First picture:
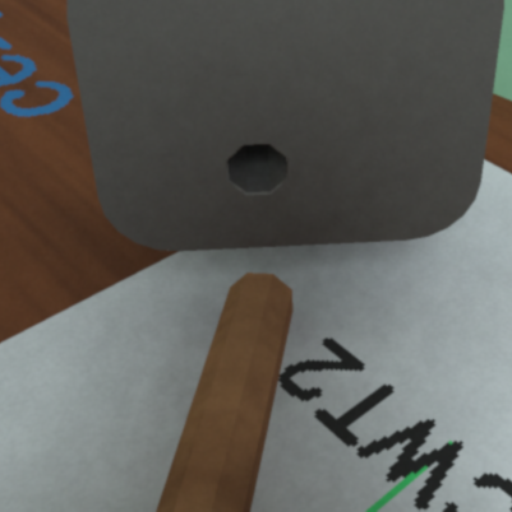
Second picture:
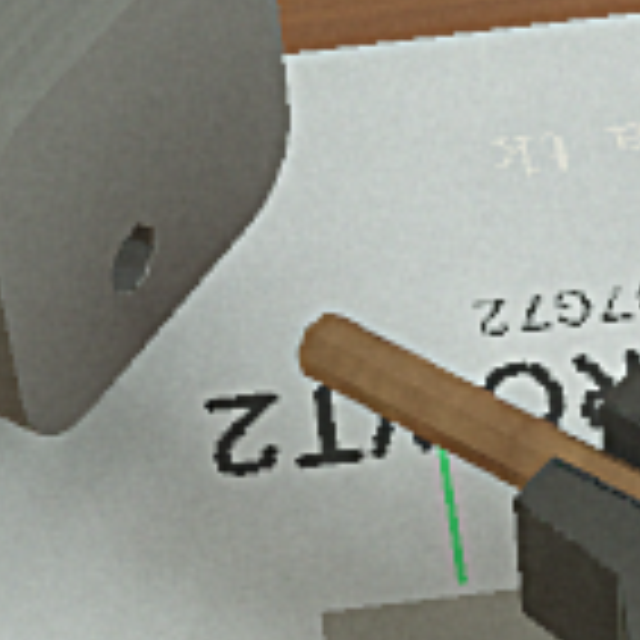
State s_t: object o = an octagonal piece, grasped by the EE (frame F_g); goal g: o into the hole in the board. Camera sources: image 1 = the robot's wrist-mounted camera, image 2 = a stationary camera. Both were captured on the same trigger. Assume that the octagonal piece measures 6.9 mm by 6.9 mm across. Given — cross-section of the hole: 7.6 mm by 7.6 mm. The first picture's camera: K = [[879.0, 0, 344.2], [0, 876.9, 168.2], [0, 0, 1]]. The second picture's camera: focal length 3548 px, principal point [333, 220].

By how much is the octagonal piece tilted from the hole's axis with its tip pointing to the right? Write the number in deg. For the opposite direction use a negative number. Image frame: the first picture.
10
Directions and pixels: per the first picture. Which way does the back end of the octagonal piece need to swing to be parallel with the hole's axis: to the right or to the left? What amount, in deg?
Right, 10 degrees
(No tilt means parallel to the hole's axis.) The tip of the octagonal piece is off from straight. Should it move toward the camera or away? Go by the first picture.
toward
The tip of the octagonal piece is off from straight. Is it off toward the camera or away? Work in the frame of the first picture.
away
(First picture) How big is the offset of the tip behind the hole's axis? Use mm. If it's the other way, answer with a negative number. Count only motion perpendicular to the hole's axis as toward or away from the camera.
1
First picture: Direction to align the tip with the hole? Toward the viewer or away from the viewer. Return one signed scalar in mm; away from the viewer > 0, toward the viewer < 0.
-1
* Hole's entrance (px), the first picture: [257, 170]
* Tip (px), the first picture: [262, 297]
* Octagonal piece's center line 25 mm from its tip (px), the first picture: [215, 470]
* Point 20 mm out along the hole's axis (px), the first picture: [260, 269]
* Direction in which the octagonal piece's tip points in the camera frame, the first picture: [0.08, -0.47, 0.88]
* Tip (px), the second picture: [319, 343]
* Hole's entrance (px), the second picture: [134, 260]
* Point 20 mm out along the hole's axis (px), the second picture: [291, 324]
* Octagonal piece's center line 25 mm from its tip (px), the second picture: [498, 437]
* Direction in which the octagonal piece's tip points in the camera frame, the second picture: [-0.72, -0.36, 0.59]
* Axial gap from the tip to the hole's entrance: 23 mm
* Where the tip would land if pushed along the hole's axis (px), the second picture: [135, 267]
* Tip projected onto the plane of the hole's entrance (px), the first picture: [258, 176]
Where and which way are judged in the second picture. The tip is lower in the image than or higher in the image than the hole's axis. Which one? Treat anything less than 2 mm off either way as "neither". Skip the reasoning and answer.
neither
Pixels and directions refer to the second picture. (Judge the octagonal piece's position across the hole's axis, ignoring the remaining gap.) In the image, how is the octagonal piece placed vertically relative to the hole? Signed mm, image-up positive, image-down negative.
-1 mm
